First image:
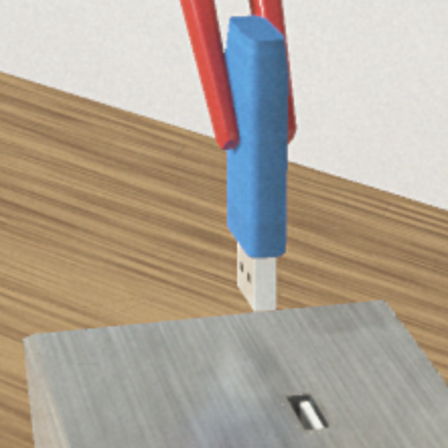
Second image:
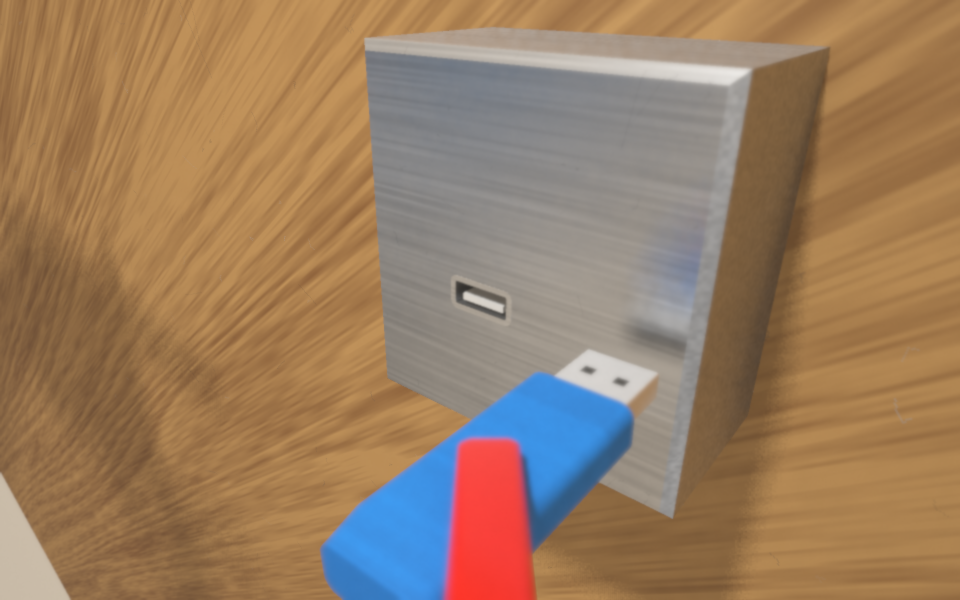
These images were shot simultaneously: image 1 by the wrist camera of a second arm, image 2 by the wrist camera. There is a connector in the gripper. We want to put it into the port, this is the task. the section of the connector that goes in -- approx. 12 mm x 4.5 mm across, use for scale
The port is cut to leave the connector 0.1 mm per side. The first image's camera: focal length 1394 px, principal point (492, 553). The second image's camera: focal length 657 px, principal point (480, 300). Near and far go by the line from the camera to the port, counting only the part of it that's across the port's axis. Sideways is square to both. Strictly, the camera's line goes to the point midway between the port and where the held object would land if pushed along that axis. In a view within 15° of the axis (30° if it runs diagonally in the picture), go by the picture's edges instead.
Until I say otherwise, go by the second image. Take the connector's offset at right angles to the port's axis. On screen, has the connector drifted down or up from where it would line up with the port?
Down
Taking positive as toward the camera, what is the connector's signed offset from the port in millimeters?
+23.5 mm
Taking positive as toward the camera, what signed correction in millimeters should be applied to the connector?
-23.5 mm
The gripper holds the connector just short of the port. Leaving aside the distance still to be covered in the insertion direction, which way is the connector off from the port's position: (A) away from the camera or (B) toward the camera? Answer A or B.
B
